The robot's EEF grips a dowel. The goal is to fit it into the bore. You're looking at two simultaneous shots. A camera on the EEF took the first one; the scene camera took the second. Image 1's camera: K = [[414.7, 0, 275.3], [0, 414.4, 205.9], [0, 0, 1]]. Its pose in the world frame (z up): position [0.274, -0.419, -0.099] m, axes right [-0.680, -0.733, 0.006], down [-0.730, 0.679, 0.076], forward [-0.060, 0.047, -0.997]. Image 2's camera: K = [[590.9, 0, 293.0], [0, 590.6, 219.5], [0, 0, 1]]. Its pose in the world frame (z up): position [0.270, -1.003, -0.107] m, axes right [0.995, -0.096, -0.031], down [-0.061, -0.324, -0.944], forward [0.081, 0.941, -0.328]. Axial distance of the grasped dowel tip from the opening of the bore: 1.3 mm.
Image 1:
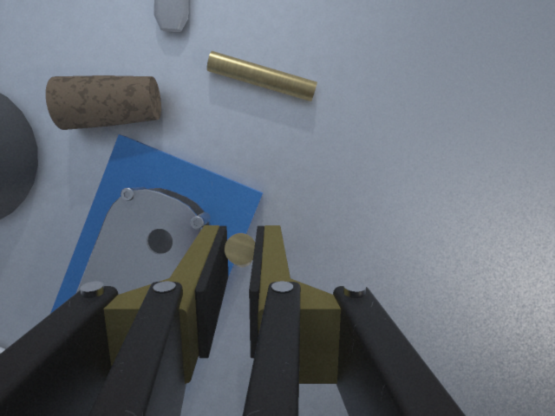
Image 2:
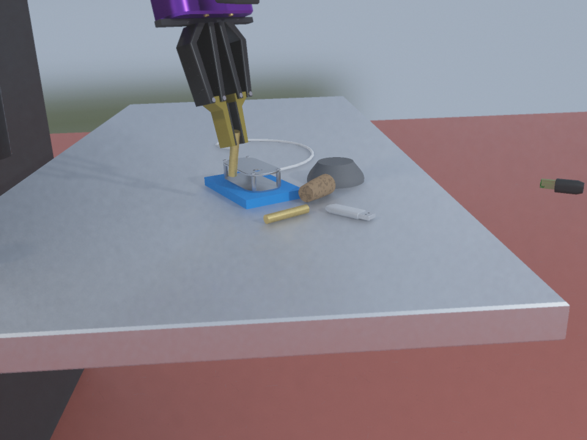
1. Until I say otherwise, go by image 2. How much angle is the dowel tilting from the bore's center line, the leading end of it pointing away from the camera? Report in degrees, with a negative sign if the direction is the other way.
12
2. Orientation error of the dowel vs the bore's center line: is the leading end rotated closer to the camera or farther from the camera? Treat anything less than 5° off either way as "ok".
farther
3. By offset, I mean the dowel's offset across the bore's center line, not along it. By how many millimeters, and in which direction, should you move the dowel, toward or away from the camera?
21 mm away from the camera
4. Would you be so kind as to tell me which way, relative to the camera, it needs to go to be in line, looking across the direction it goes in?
Away from the camera
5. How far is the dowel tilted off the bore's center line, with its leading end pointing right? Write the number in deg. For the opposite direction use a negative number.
-7
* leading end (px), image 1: [242, 255]
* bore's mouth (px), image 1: [159, 241]
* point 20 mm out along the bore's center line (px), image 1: [144, 250]
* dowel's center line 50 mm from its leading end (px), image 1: [240, 249]
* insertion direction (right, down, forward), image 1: [-0.01, -0.08, 1.00]
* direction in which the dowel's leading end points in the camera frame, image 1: [-0.07, 0.16, 0.99]
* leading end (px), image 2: [232, 175]
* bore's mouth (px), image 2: [257, 170]
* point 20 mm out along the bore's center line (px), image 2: [256, 152]
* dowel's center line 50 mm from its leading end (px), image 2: [235, 131]
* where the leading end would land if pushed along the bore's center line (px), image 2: [232, 176]
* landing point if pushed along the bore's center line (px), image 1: [242, 255]
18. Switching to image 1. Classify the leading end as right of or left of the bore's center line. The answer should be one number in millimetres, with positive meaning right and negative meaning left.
34
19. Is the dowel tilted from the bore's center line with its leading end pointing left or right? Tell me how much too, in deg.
left, 4°
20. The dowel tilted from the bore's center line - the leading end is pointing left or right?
left
